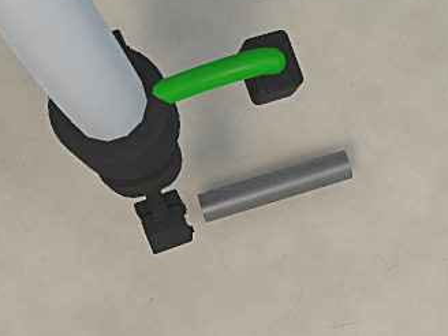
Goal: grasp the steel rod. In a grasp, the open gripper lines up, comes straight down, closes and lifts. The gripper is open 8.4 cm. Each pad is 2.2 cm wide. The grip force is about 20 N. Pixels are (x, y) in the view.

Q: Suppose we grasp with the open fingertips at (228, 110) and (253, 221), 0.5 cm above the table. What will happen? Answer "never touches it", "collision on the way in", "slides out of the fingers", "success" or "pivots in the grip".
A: success
